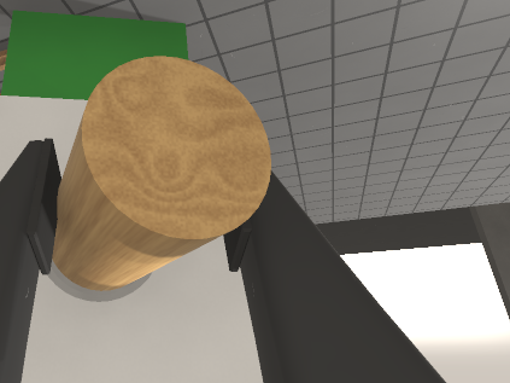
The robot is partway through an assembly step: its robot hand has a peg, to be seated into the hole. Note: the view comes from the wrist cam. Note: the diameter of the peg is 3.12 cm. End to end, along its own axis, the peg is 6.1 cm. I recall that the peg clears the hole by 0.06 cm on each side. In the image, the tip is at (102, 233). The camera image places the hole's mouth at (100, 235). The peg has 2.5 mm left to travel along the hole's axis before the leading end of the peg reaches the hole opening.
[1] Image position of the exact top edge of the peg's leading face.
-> (103, 182)

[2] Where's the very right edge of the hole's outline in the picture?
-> (155, 237)

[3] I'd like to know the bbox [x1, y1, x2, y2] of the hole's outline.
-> [43, 183, 155, 293]

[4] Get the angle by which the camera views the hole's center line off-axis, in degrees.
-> 14.8

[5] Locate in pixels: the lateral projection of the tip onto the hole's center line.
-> (100, 233)

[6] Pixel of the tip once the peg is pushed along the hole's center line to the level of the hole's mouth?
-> (101, 235)

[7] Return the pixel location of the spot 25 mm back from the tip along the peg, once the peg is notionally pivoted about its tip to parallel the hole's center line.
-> (107, 205)

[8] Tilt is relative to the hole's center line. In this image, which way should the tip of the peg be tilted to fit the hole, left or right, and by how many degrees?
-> Right, 8.6 degrees

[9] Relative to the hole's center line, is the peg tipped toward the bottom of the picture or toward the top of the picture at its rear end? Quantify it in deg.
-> 0.9° down
